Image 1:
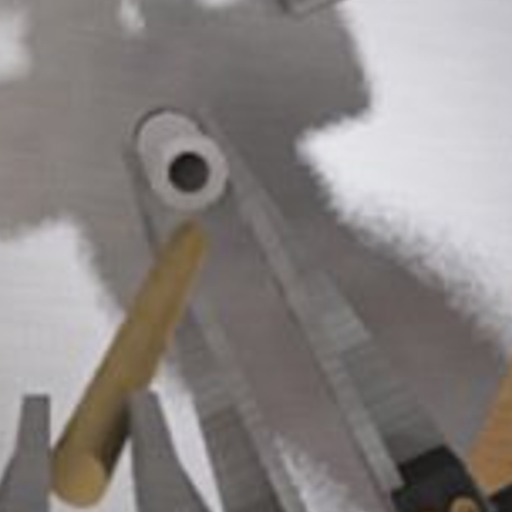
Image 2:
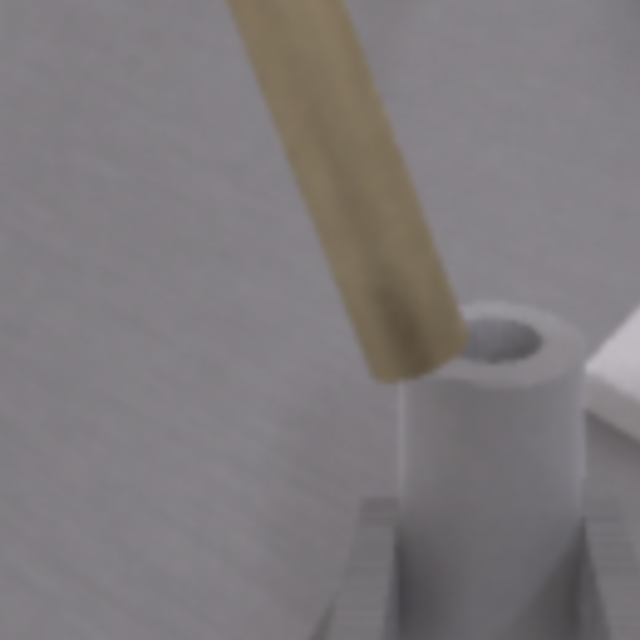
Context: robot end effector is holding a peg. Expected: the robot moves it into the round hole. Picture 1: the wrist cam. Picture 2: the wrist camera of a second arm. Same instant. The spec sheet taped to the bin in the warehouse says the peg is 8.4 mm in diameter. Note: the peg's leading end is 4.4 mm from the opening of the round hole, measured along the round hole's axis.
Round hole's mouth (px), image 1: (188, 172)
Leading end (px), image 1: (190, 239)
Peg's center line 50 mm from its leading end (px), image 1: (131, 362)
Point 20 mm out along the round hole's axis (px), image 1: (203, 192)
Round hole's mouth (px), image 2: (492, 339)
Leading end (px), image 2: (419, 353)
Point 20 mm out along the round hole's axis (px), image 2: (495, 121)
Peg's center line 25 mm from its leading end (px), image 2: (309, 63)
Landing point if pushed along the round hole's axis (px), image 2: (419, 405)
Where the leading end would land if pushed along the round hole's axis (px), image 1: (187, 234)
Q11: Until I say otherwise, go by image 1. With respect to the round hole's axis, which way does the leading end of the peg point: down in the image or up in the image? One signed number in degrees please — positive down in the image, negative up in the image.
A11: -8
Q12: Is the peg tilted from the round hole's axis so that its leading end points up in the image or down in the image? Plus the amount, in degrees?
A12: Up, 8 degrees
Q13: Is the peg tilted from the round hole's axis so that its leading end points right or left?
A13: Right
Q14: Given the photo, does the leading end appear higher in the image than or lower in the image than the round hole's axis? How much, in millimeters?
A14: Lower, 13 mm
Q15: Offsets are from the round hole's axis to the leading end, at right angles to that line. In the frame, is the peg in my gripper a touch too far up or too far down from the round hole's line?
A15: down
